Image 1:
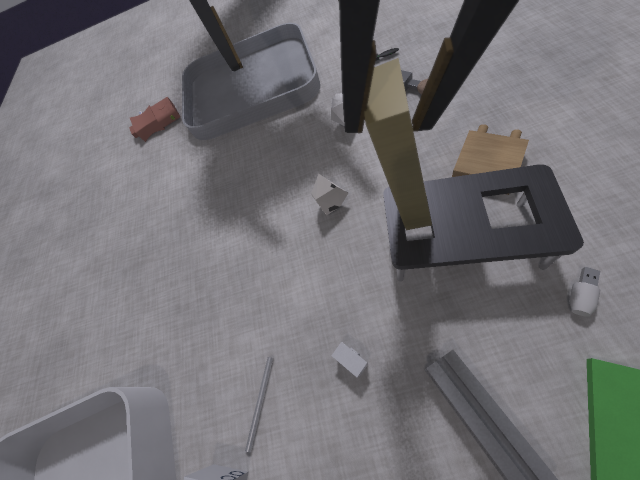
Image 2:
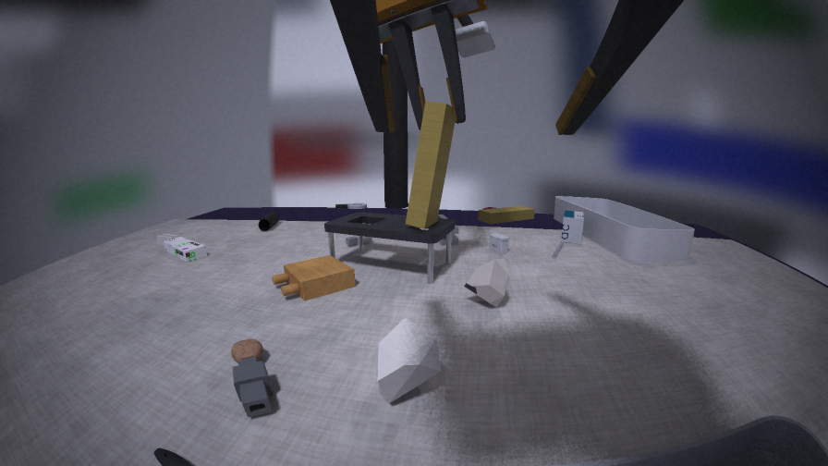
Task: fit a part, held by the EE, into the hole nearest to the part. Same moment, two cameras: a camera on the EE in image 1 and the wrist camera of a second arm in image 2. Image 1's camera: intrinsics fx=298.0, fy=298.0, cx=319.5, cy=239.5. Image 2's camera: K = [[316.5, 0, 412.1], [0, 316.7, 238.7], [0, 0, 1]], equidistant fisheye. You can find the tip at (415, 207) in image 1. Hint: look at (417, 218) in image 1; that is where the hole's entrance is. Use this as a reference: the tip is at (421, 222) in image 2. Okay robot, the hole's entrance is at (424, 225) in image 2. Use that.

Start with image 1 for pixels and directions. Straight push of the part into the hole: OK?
No. Tilt the part's tail end 10° right and 3° to the far side, pivoting on its tip. Move the part 1.7 mm right and 6.1 mm to the near side. Then slide it straight in.
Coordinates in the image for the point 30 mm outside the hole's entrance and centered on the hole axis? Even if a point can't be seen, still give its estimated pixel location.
(419, 193)
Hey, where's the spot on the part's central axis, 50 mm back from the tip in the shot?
(402, 162)
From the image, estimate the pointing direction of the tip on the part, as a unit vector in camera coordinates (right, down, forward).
[0.40, 0.40, 0.83]
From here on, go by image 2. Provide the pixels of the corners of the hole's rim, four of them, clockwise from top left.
(407, 228), (421, 220), (439, 222), (427, 230)
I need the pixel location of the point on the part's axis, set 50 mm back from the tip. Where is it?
(432, 163)
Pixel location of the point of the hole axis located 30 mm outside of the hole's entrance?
(424, 190)
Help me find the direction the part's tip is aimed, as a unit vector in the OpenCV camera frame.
[-0.16, 0.93, 0.32]
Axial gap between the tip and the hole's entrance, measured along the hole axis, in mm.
3.3 mm
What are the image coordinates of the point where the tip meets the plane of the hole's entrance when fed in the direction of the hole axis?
(421, 226)
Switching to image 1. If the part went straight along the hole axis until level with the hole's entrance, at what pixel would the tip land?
(415, 210)
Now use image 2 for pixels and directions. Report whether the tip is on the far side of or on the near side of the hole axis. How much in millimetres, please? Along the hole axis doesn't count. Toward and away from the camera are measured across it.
near side, 6.0 mm
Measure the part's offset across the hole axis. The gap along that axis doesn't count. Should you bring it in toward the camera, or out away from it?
Out away from it
